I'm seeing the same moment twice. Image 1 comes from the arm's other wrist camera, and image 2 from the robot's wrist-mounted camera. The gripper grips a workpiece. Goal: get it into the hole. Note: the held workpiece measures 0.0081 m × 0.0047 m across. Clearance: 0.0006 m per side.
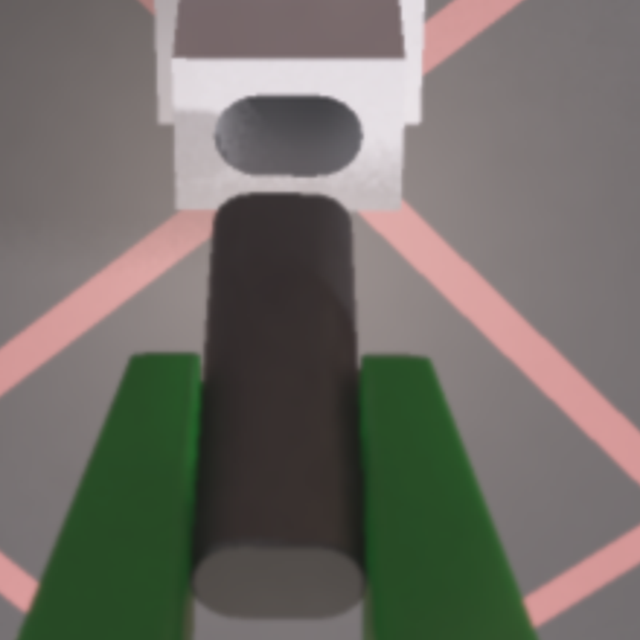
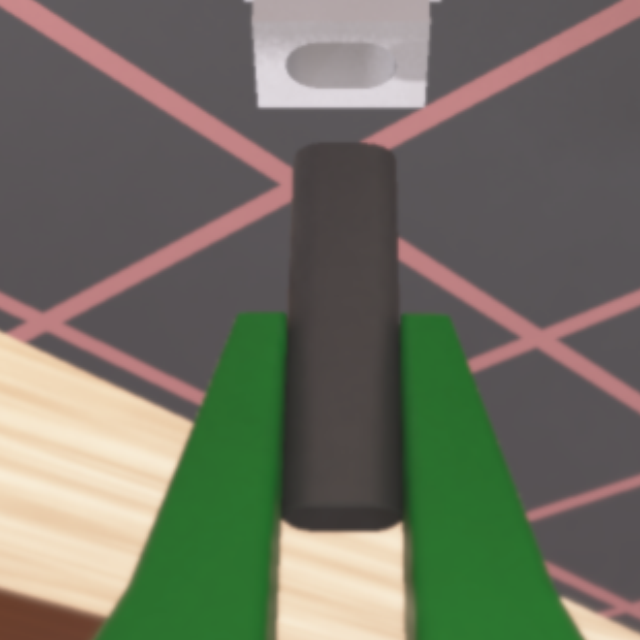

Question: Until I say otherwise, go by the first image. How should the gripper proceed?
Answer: It's lined up and straight, so guide it straight in.
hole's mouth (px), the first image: (288, 136)
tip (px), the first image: (282, 225)
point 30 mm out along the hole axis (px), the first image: (286, 448)
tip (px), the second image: (344, 159)
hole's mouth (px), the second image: (341, 66)
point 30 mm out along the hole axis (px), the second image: (338, 394)
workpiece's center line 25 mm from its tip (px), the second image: (342, 456)
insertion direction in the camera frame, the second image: [0.01, -0.79, 0.61]
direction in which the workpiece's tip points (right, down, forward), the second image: [0.01, -0.79, 0.61]
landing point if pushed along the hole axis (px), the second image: (345, 64)
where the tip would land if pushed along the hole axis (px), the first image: (283, 138)
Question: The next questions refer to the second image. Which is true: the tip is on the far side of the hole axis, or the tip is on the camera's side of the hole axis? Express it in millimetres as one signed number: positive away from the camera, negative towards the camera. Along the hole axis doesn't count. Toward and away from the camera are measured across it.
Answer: -0.2
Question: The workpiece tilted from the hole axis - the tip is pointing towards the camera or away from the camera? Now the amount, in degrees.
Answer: 0 degrees
